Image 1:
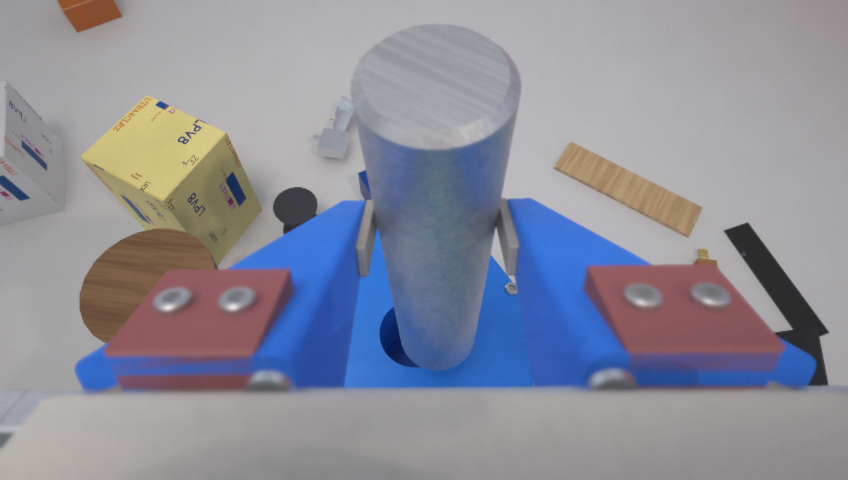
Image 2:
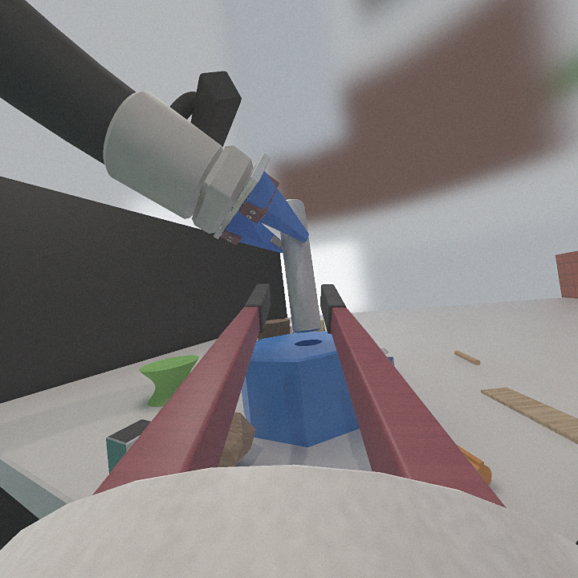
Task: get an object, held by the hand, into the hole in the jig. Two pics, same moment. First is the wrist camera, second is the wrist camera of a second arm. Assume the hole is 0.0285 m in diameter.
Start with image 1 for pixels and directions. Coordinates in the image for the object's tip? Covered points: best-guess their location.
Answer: (437, 335)
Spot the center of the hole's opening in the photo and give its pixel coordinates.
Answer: (414, 332)
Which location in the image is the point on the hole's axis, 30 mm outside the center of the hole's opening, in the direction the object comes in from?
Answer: (415, 306)
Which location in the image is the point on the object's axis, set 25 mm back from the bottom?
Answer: (437, 311)
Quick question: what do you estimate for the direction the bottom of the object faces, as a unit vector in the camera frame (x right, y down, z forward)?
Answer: [0.03, 0.49, 0.87]
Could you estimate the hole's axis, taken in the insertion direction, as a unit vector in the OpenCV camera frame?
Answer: [-0.03, 0.47, 0.88]
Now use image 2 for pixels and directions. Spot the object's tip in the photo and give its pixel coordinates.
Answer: (307, 330)
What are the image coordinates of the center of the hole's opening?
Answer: (308, 342)
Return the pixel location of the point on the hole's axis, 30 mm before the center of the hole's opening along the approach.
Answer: (304, 313)
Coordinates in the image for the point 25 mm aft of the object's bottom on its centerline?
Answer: (304, 305)
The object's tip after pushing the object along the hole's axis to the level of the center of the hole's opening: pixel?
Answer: (309, 344)
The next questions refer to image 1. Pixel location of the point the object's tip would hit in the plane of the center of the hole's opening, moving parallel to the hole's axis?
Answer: (435, 345)
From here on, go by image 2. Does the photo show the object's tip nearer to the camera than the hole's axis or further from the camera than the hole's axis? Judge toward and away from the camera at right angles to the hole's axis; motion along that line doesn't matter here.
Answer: Nearer
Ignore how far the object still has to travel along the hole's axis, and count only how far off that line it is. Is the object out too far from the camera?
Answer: No
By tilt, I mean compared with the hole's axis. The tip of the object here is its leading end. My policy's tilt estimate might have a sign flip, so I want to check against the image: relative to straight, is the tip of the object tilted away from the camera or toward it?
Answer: The tip is tilted toward the camera.
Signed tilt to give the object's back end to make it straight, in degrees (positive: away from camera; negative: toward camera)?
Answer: -4°
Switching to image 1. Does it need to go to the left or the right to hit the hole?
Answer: left
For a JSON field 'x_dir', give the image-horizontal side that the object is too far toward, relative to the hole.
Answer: right
